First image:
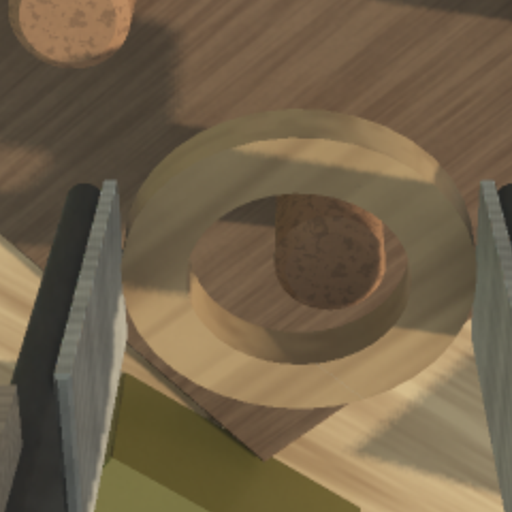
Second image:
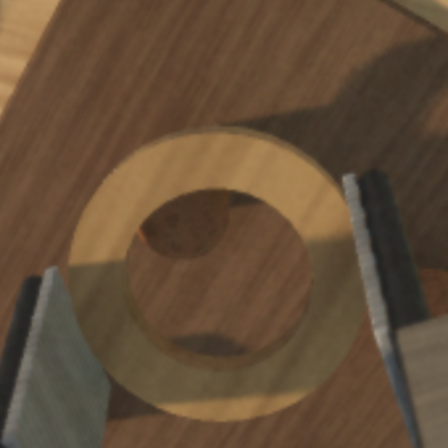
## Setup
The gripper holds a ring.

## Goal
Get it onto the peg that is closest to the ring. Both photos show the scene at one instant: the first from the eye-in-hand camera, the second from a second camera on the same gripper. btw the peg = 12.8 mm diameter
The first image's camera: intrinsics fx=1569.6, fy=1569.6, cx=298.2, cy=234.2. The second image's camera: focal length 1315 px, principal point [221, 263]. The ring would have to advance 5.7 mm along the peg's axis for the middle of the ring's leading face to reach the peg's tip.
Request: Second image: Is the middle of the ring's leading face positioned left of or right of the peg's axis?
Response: Right

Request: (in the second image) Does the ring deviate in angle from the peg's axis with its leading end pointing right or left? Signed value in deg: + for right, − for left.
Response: 3

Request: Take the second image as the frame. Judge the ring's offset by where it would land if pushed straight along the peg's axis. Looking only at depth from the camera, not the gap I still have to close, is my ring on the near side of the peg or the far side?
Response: It's on the far side.

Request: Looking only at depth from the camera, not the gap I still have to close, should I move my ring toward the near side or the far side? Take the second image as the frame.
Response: Toward the near side.

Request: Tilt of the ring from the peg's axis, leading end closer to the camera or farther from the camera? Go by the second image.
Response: Farther
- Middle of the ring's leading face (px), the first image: [299, 250]
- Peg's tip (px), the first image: [330, 270]
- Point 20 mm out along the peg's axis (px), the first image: [333, 375]
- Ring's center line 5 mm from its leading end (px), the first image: [298, 280]
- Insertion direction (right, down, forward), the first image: [0.00, -0.52, 0.85]
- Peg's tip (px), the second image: [180, 219]
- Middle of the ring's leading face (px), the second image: [220, 269]
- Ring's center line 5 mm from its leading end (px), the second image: [217, 280]
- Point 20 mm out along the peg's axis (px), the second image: [171, 280]
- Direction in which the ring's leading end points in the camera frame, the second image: [0.06, -0.27, 0.96]
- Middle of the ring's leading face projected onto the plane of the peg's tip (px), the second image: [221, 252]
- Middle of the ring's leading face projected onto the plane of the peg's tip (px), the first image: [299, 223]
